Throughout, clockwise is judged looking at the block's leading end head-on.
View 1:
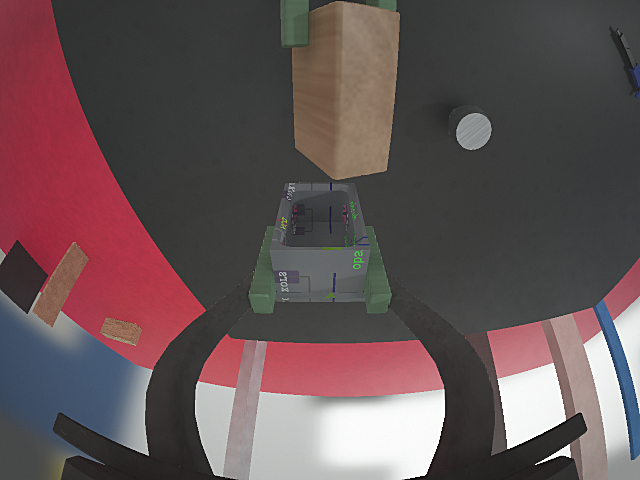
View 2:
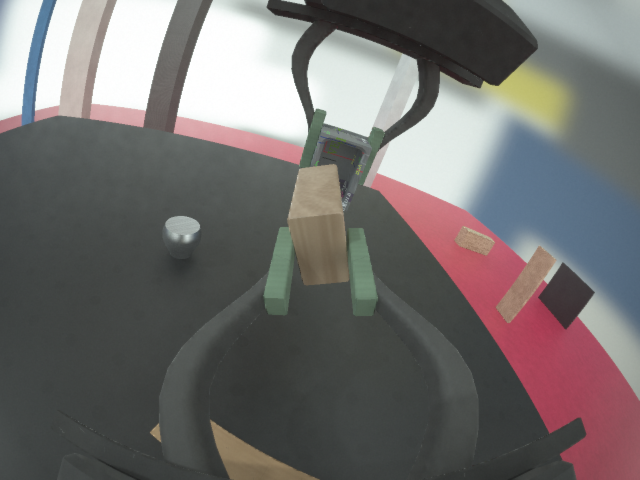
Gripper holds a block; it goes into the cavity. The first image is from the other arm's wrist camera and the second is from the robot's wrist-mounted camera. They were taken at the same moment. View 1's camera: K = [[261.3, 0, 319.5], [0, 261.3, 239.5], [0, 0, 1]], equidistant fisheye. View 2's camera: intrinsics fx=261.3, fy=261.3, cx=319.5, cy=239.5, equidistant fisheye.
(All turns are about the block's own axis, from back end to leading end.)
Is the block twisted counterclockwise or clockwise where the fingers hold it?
clockwise
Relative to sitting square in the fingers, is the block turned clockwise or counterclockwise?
clockwise
